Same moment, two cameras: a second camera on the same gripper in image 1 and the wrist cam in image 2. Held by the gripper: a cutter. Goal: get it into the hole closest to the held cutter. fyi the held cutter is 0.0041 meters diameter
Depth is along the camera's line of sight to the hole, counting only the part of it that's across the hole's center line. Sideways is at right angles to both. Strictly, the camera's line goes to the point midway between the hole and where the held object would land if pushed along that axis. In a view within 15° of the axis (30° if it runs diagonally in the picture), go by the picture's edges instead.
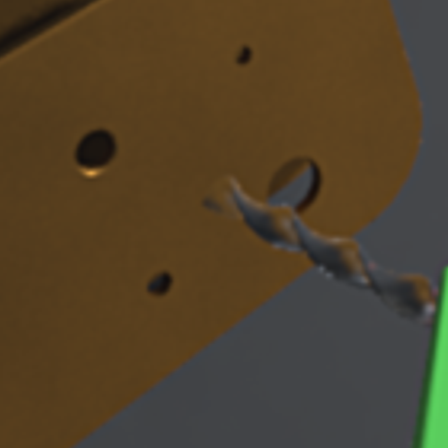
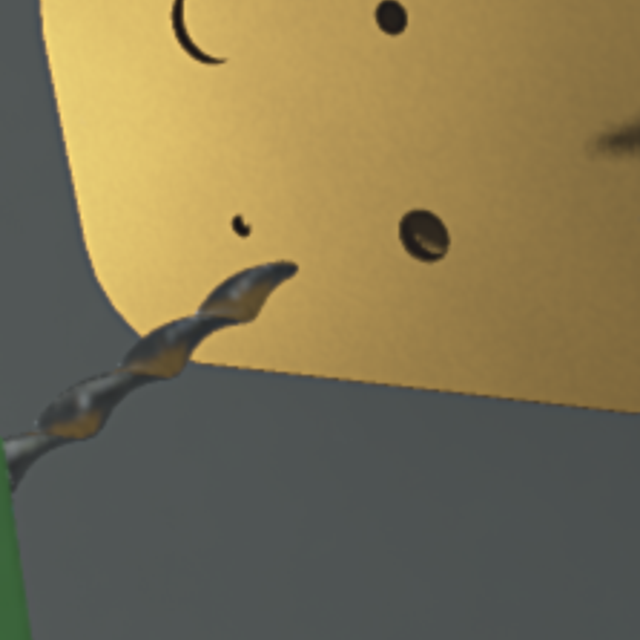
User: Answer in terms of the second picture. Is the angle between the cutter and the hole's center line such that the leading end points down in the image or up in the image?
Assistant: up

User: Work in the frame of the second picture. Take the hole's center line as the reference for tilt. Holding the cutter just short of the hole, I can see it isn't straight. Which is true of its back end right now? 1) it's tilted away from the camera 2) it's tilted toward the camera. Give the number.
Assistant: 1

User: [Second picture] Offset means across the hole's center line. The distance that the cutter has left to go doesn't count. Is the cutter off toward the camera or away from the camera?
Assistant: away from the camera
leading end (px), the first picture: (217, 191)
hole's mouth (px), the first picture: (96, 151)
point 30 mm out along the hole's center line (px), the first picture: (258, 257)
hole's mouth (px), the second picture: (423, 236)
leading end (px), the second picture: (280, 271)
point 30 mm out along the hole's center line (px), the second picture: (227, 368)
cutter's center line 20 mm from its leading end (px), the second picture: (133, 375)
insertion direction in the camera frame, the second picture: [0.66, -0.34, 0.67]
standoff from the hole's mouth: 15 mm
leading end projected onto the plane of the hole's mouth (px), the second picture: (374, 211)
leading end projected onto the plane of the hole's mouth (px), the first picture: (139, 143)

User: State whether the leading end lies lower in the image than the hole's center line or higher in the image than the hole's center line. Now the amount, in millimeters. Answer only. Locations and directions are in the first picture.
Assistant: 3 mm higher

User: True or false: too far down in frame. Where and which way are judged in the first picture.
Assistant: False
